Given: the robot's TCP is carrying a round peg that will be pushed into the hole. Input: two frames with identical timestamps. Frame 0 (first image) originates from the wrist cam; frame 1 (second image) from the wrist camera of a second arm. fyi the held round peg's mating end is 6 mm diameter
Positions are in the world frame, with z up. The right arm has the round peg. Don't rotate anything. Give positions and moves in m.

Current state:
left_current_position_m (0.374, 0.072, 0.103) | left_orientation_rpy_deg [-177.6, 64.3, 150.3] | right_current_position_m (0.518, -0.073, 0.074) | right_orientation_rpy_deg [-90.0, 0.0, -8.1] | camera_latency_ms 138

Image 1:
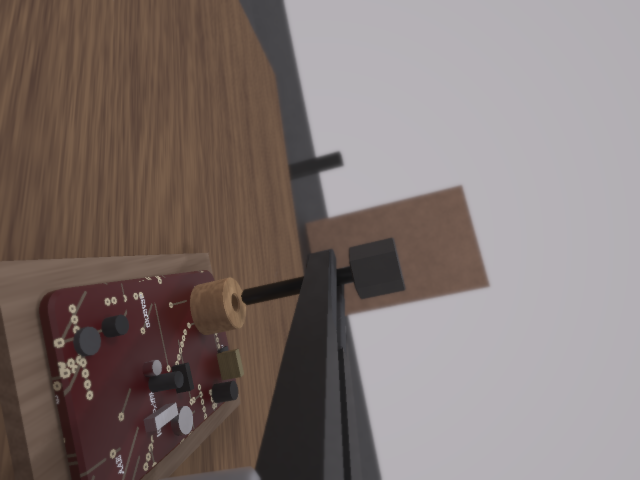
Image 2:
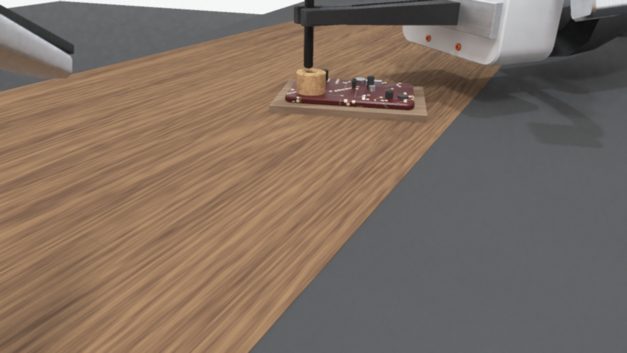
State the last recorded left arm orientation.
[-177.6, 64.3, 150.3]
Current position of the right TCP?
(0.518, -0.073, 0.074)
